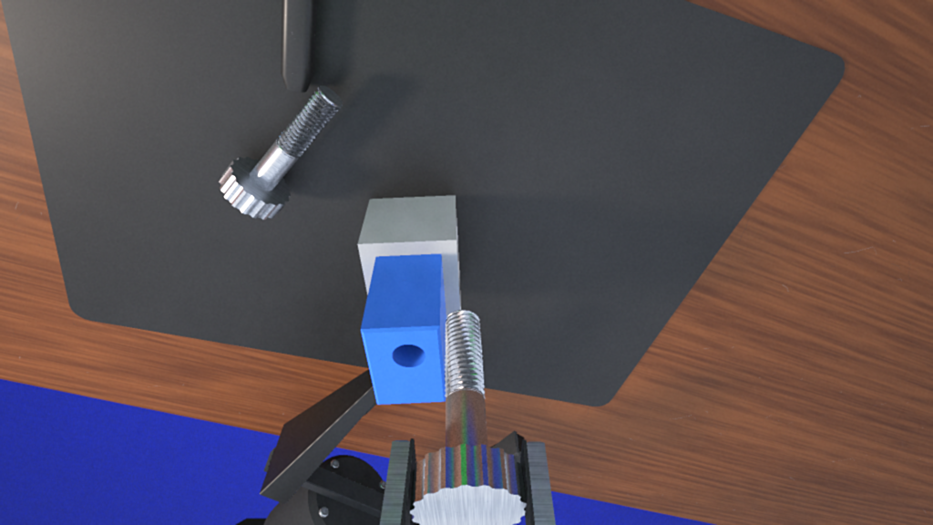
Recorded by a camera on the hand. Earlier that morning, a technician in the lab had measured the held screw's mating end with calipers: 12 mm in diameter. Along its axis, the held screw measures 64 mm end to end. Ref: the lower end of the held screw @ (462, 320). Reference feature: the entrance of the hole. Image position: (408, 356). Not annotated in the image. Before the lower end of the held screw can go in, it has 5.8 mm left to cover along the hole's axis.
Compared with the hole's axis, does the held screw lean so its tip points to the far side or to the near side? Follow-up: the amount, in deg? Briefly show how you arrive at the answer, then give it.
Tip at (462, 320)
50 mm back along its center line: (467, 459)
If it were straight, that would be at (466, 453)
The difference has a component of 7.0 px to the far side
At about 2.18 px/mm, that's 7.0 / 2.18 = 3.2 mm
Its tail end leans asin(3.2 / 50) = 4° that way, so its tip points to the near side
Final answer: 4 degrees to the near side
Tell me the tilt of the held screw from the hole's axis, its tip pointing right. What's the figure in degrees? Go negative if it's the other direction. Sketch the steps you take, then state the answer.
Tip at (462, 320)
50 mm back along its center line: (467, 459)
If it were straight, that would be at (466, 453)
The difference has a component of 1.2 px right
At about 3.77 px/mm, that's 1.2 / 3.77 = 0.3 mm
Its tail end leans asin(0.3 / 50) = 0° that way
Final answer: 0
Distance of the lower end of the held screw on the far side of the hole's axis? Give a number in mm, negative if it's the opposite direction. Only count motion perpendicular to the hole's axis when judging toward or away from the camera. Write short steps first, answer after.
Tip at (462, 320), hole at (408, 356)
Gap along the axis ≈ 5.8 mm
Pushed straight in, it lands at (462, 309)
Its miss has a component of 48.0 px to the near side
Scale that way ≈ 1.95 px/mm
Offset = 48.0 / 1.95 = 24.6 mm
Final answer: -24.6
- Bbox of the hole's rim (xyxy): [392, 344, 425, 367]
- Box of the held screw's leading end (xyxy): [445, 309, 479, 331]
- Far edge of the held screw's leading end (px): (461, 331)
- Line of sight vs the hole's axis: 48 degrees
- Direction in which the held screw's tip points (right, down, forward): [-0.03, -0.63, 0.78]
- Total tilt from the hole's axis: 4 degrees
